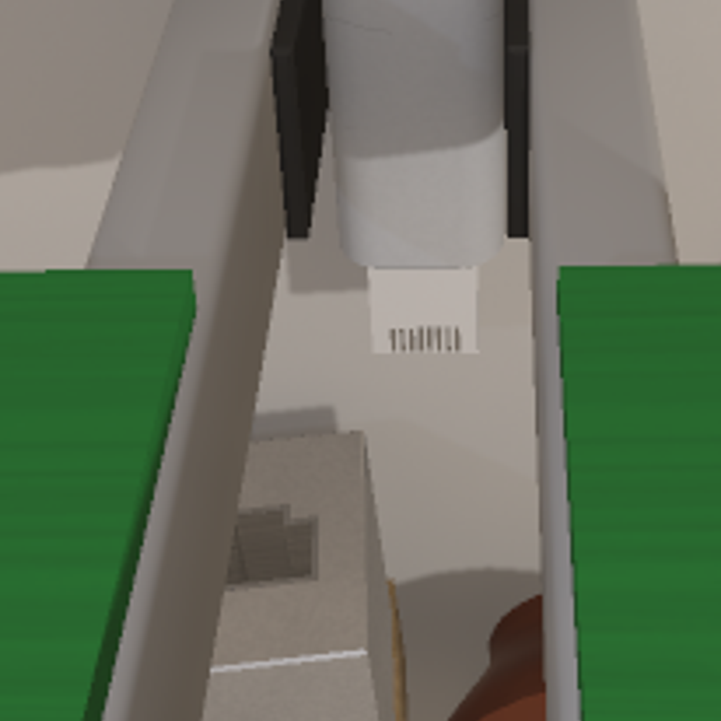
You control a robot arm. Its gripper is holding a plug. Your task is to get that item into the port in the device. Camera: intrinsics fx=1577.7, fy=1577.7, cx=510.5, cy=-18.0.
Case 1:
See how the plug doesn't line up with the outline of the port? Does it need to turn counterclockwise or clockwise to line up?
counterclockwise

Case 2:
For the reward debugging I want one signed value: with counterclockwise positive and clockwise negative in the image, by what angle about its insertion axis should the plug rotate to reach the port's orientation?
5°

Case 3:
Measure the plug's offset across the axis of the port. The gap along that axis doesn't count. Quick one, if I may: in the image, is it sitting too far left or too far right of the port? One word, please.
right

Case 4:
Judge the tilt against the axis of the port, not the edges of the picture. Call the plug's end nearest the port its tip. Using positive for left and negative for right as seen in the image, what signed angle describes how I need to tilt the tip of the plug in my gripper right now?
-3°

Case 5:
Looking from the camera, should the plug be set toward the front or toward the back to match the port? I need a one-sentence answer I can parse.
It should be set toward the front.

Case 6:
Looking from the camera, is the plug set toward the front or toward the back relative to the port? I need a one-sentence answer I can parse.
It is set toward the back.

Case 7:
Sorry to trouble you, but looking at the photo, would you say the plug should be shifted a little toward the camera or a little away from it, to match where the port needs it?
toward
